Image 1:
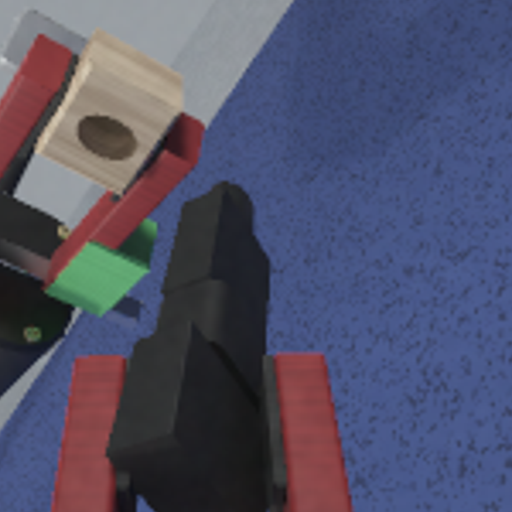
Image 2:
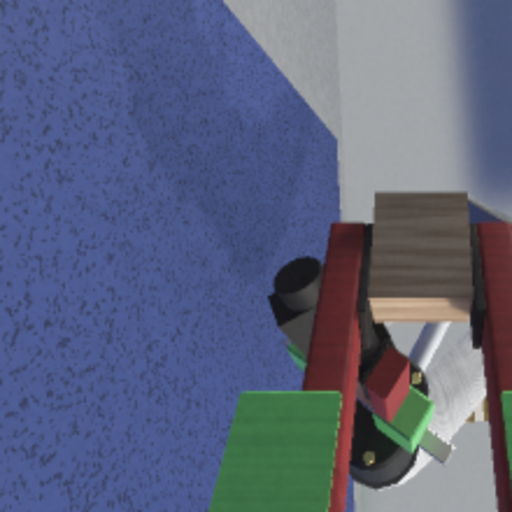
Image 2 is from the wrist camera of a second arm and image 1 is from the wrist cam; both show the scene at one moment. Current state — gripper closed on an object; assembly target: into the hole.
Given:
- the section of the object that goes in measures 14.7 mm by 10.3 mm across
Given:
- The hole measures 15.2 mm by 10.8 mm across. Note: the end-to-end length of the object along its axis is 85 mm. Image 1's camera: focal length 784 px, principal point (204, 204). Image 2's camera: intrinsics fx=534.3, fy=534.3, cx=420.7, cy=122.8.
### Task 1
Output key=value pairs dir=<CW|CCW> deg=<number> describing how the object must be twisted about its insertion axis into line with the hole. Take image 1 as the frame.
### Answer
dir=CCW deg=28

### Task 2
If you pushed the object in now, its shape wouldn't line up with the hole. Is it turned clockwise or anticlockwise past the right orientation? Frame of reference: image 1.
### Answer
It's turned clockwise past it.

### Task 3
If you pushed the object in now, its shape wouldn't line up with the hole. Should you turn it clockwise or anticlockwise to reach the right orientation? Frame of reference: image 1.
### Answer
Turn it anticlockwise.

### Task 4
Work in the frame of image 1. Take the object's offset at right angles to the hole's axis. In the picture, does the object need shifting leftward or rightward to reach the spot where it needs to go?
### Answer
It needs shifting leftward.

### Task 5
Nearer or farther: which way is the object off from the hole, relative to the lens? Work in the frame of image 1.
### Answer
Farther

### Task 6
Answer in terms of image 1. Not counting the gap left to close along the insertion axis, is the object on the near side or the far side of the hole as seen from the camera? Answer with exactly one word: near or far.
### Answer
far

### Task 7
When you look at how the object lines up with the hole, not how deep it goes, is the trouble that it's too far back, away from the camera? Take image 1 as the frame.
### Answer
Yes

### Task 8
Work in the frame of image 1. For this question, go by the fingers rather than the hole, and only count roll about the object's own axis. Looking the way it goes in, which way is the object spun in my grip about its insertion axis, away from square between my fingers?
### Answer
Counterclockwise

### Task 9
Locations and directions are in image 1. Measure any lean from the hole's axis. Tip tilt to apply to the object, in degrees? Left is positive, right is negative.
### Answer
+8°

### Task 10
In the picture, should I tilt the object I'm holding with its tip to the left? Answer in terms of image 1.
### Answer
Yes
